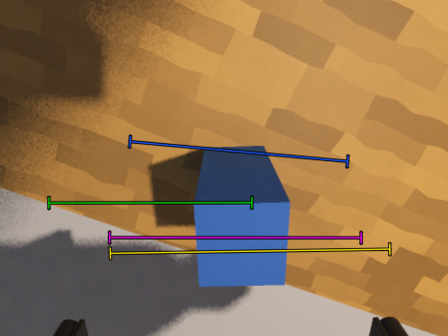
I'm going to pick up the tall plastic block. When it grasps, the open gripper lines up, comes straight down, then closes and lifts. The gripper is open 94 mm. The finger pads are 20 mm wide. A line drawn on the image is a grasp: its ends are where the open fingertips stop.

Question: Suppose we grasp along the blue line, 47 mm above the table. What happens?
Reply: It slips out as the fingers close.
